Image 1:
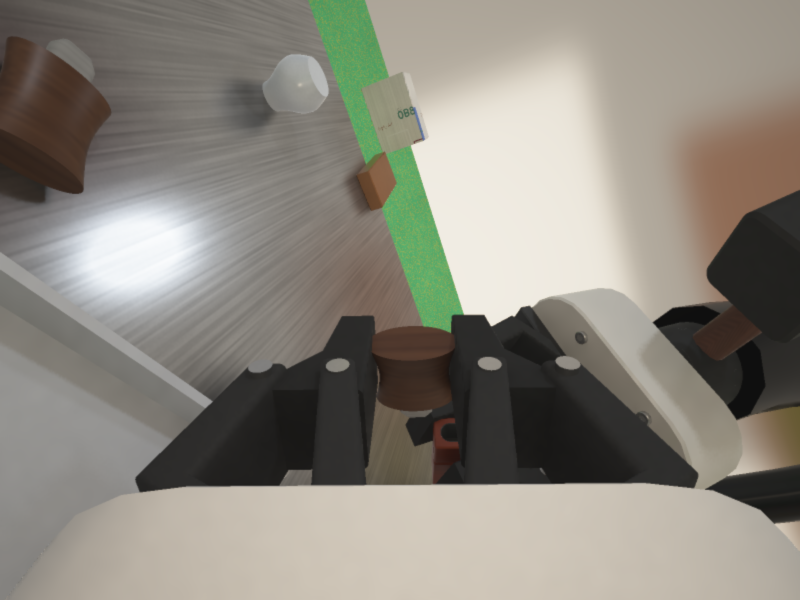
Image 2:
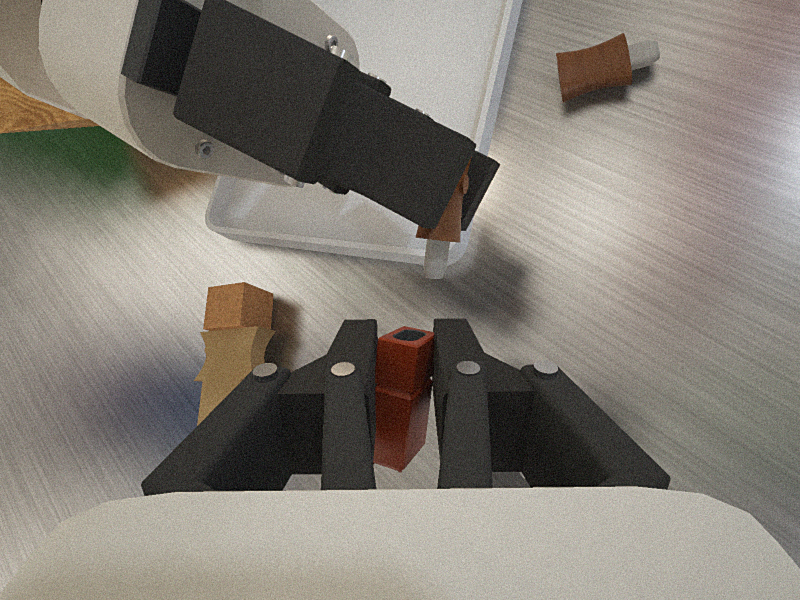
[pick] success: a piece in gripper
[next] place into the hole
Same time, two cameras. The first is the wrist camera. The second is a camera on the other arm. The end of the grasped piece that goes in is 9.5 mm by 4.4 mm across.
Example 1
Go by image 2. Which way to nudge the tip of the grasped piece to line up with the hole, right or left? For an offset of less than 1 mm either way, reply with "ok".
left
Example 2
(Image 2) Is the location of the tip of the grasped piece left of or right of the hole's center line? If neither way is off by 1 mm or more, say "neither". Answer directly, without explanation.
right
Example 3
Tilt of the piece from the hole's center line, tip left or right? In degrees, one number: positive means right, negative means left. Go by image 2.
0
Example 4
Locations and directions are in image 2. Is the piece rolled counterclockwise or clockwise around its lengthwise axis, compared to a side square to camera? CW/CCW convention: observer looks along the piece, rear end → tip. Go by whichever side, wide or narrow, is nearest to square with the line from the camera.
clockwise
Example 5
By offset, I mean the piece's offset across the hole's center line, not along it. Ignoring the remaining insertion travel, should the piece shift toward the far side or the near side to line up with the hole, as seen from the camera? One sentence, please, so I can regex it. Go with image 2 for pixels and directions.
It should shift toward the near side.
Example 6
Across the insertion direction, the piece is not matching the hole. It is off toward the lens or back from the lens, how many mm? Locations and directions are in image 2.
Back from the lens, 12 mm.
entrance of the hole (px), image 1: (458, 432)
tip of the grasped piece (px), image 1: (416, 412)
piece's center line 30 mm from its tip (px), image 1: (412, 350)
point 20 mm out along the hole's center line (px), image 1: (463, 398)
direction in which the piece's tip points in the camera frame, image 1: [0.05, 0.69, 0.73]
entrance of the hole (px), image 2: (409, 334)
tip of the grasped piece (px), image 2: (433, 277)
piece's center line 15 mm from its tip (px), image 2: (441, 219)
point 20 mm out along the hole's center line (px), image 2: (419, 251)
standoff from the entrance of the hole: 13 mm
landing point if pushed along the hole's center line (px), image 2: (428, 325)
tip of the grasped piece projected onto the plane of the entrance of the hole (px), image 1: (416, 432)
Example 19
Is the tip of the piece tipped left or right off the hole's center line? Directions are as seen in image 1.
right
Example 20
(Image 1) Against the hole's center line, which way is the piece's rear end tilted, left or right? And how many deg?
left, 2°
